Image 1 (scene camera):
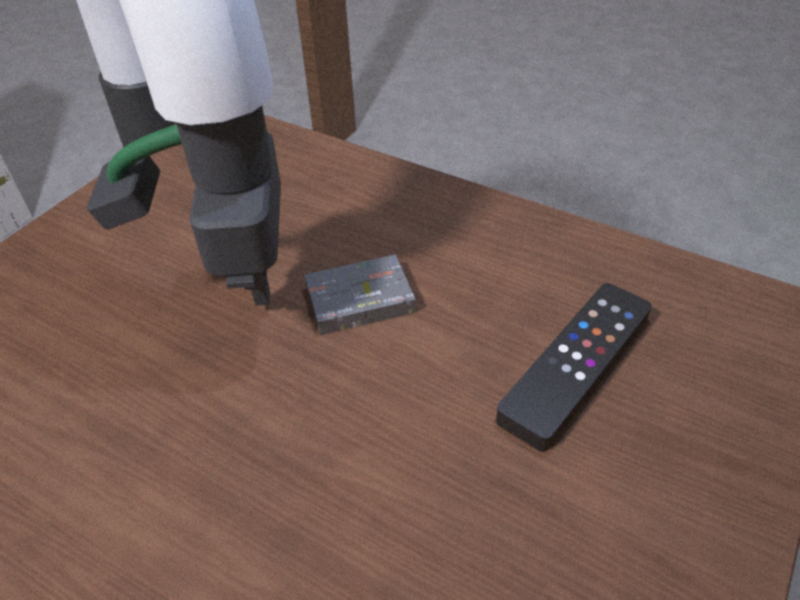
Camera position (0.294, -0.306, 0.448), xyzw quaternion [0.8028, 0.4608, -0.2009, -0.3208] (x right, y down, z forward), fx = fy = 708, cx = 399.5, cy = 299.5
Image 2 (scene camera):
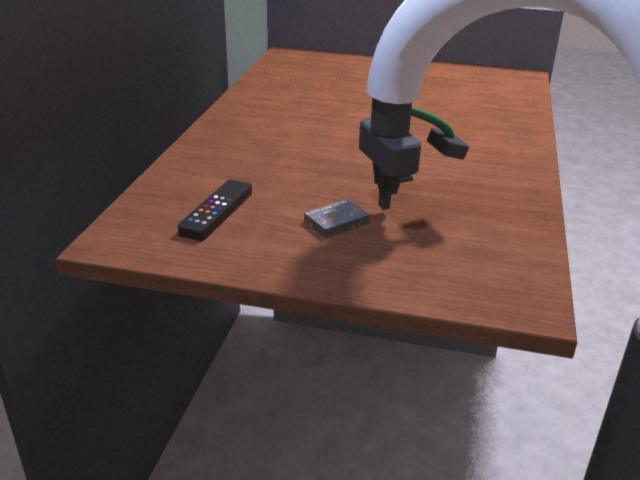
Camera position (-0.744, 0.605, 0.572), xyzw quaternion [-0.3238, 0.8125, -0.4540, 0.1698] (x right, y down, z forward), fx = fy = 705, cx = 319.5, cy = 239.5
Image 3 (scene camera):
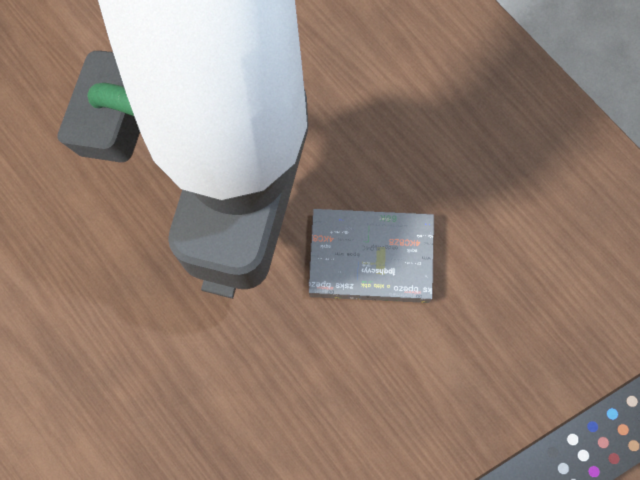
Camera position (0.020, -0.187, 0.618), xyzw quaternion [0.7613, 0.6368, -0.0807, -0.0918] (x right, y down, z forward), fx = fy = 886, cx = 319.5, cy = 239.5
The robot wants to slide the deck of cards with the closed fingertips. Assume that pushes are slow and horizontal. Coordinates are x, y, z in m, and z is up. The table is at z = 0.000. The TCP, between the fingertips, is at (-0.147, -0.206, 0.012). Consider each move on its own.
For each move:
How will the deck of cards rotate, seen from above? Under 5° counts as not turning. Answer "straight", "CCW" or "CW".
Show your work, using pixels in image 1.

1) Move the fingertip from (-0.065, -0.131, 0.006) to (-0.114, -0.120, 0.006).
Center of mass: (359, 293)
Path: (383, 330) to (368, 289)
Looking along the push, its line passes 0.009 m right of the center of mass.
Pushing on the right turns it counterclockwise.
Answer: CCW

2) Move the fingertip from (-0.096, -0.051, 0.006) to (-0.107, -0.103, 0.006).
Center of mass: (359, 293)
Path: (444, 274) to (388, 288)
Looking along the push, its line passes 0.001 m right of the center of mass.
That leaves almost no lever to turn it.
Answer: straight
